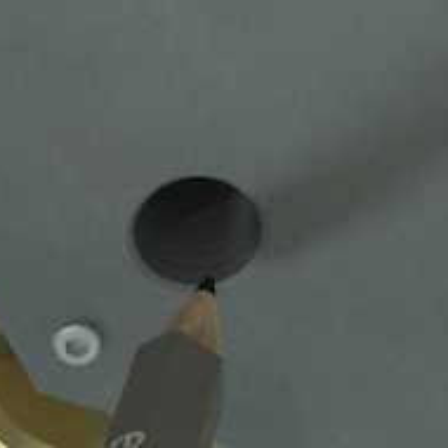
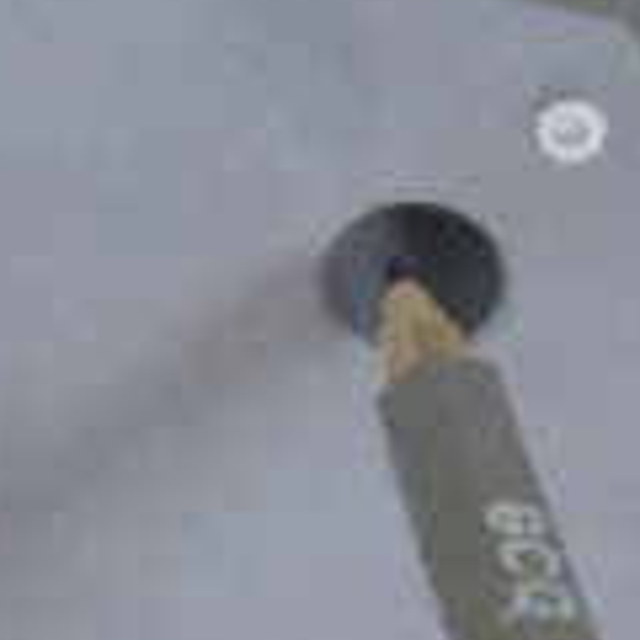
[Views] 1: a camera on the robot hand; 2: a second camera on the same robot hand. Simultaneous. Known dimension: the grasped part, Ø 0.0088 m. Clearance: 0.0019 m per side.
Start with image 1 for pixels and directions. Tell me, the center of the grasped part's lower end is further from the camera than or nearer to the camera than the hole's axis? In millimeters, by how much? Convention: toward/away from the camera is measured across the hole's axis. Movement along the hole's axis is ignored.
further, 3.5 mm
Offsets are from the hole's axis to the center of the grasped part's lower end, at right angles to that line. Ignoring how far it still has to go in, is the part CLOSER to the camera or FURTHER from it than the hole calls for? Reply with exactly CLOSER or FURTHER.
FURTHER
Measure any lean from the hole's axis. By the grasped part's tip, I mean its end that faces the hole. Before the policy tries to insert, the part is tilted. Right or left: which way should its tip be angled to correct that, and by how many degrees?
Left, 15.5 degrees
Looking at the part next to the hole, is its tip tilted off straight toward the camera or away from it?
Its tip is tilted off away from the camera.
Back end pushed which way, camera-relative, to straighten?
Away from the camera.
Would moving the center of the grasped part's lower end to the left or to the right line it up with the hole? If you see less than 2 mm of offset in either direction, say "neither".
neither
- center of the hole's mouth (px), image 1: (198, 235)
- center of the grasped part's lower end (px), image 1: (209, 280)
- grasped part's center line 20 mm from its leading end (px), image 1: (171, 404)
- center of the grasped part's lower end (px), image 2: (391, 264)
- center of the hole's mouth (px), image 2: (412, 284)
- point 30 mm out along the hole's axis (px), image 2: (369, 592)
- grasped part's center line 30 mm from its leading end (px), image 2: (494, 568)
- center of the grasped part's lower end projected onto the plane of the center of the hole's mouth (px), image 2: (394, 243)
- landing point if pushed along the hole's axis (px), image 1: (206, 265)
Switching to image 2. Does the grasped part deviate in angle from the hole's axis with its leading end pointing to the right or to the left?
left
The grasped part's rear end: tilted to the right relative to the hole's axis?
yes
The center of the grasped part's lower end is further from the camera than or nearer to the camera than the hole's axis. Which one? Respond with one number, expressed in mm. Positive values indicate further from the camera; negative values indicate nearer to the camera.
-3.1
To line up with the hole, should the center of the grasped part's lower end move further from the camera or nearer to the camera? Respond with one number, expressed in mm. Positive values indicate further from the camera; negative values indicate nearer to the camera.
3.1
